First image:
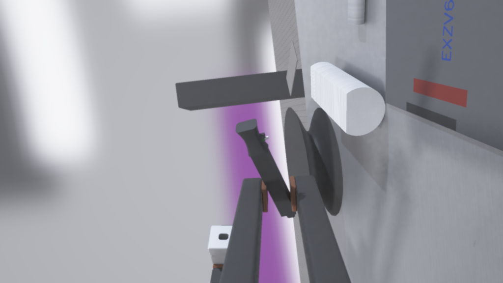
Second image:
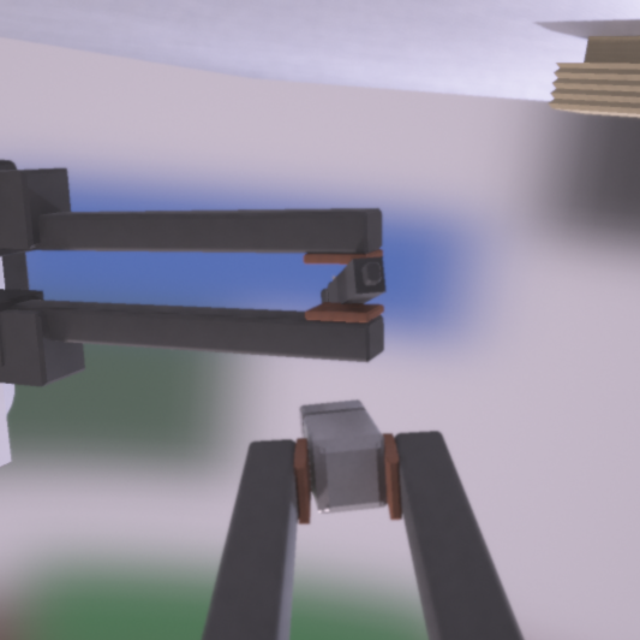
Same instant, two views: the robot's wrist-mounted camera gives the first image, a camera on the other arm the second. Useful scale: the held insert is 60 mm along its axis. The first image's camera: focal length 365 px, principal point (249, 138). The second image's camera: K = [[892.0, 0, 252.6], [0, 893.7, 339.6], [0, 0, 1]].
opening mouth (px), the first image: (223, 236)
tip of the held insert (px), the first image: (291, 215)
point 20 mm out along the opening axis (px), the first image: (217, 210)
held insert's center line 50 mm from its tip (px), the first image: (255, 143)
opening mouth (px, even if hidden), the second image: (332, 434)
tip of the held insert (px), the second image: (373, 272)
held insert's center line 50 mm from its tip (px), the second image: (337, 299)
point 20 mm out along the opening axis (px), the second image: (319, 406)
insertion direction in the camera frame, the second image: [0.06, 0.21, -0.98]
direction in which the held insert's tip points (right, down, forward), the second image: [0.05, -0.06, -1.00]
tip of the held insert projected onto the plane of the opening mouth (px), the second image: (375, 272)
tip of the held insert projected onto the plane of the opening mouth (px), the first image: (291, 217)

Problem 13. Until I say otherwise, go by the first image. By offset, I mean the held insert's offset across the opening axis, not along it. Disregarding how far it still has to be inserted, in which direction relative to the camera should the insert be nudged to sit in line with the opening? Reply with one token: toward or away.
toward

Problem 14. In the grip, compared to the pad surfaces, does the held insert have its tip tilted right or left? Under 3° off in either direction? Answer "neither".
right

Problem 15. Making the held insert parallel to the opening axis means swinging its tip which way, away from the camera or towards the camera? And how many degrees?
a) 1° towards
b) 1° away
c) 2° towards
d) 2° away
d

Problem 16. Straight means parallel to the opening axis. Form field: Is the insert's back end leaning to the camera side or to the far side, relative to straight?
The back end leans 2° to the far side.

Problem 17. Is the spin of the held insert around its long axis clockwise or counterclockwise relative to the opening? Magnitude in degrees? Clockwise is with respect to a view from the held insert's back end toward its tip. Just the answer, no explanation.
counterclockwise, 1°

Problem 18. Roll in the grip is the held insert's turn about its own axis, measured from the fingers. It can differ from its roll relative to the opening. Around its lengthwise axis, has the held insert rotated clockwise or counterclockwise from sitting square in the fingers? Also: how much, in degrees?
clockwise, 2°

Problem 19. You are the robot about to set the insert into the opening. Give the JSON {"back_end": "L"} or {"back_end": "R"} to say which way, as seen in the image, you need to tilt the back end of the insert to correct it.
{"back_end": "R"}

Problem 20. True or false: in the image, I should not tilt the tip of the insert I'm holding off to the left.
False
